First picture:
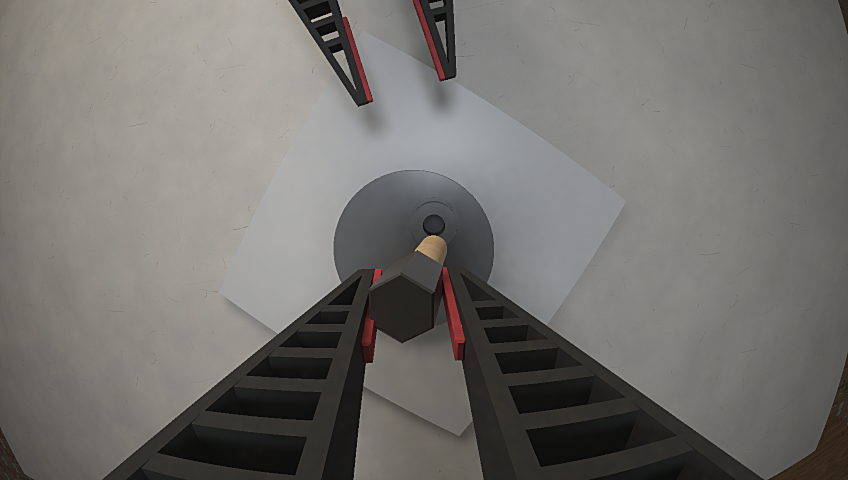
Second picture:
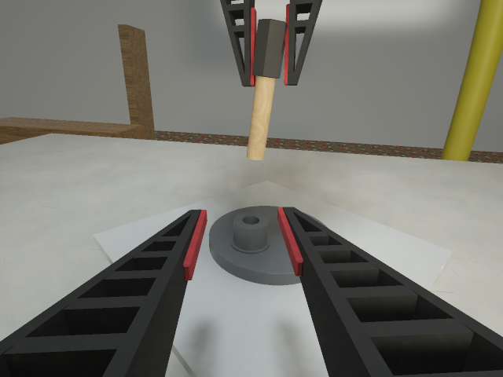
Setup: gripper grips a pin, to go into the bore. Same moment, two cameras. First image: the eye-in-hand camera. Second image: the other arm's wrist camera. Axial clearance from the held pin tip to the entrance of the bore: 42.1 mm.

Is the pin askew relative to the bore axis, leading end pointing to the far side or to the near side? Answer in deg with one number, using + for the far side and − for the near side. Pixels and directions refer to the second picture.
+1
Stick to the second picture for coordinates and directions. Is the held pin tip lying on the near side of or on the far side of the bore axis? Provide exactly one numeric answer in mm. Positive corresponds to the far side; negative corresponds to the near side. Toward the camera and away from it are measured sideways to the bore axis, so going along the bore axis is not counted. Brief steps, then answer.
Leading end at [255, 157], bore at [250, 220]
Gap along the axis ≈ 42.1 mm
Pushed straight in, it lands at [252, 217]
Its miss has a component of 3.2 px to the far side
Scale that way ≈ 0.71 px/mm
Offset = 3.2 / 0.71 = 4.5 mm
Final answer: +4.5
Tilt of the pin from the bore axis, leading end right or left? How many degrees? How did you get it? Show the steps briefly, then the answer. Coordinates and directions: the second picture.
Leading end at [255, 157]
50 mm back along its center line: [266, 71]
If it were straight, that would be at [258, 70]
The difference has a component of 8.2 px right
At about 1.8 px/mm, that's 8.2 / 1.8 = 4.6 mm
Its rear end leans asin(4.6 / 50) = 5° that way, so its leading end points left
Final answer: 5° left
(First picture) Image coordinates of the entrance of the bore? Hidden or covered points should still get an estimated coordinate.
[433, 225]
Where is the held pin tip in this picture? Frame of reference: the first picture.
[433, 249]
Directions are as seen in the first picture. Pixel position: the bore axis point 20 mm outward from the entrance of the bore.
[433, 230]
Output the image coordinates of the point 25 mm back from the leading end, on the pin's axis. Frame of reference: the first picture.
[426, 262]
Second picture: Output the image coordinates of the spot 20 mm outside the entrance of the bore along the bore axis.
[251, 192]
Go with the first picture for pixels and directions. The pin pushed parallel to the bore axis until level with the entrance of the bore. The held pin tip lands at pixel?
[433, 234]
